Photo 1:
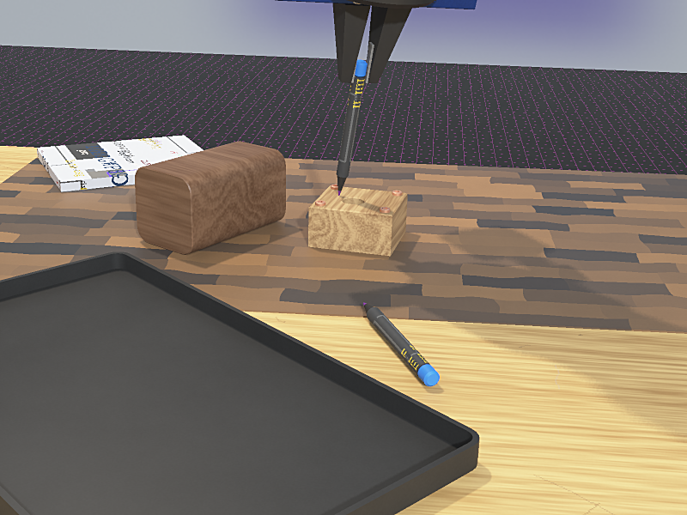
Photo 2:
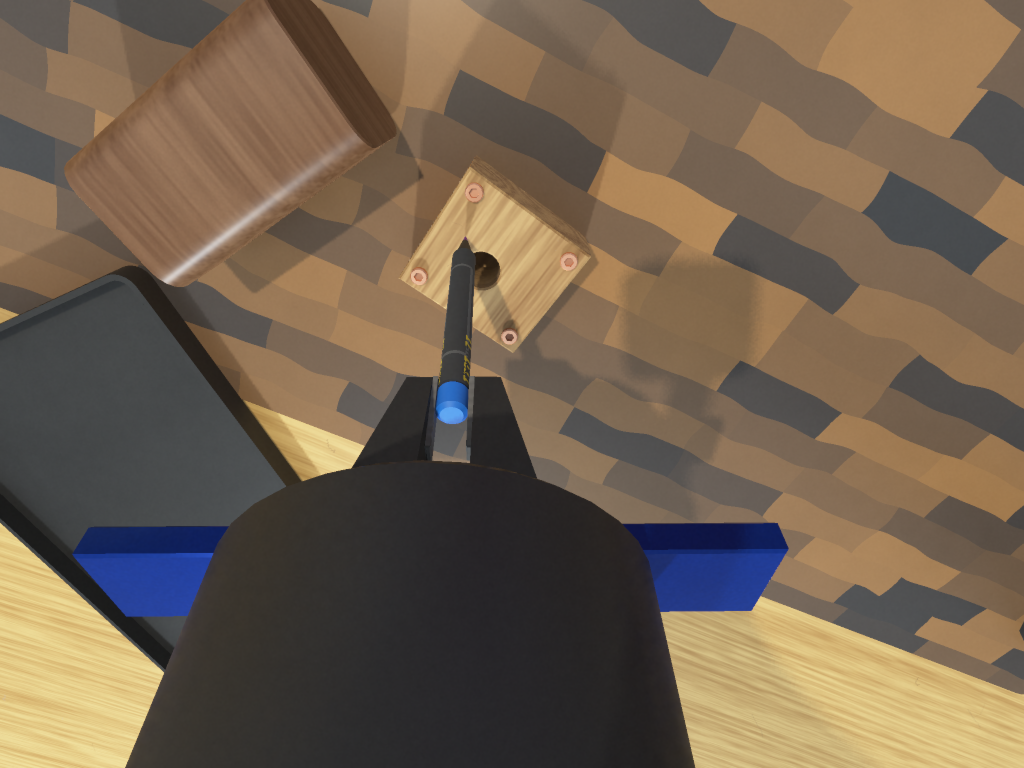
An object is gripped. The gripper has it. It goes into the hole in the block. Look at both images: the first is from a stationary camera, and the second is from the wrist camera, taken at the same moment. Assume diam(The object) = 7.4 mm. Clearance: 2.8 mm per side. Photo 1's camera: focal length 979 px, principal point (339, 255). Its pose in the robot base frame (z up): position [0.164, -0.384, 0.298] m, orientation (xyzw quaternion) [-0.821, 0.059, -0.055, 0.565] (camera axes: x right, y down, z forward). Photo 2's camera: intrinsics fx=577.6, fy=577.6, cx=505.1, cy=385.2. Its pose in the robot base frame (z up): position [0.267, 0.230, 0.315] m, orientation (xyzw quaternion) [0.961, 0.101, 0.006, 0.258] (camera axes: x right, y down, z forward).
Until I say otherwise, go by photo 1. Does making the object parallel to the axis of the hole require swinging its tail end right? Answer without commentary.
No

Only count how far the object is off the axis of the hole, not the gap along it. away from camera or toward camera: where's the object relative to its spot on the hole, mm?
away from camera, 9 mm

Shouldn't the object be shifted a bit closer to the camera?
Yes

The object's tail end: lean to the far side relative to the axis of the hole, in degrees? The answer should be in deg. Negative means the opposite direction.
-10
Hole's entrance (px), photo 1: (353, 200)
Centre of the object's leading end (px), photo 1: (338, 195)
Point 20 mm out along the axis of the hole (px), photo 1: (354, 168)
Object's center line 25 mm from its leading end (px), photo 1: (345, 158)
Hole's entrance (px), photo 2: (481, 270)
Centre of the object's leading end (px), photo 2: (465, 237)
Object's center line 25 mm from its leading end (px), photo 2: (462, 276)
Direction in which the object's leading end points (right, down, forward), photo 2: [-0.01, -0.66, 0.75]
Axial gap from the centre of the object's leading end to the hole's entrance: 0 mm
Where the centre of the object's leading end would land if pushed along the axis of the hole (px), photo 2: (465, 237)
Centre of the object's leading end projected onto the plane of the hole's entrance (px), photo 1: (338, 195)

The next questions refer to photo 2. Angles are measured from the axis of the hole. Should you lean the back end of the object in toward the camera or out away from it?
toward

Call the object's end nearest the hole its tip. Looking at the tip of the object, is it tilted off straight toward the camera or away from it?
Toward
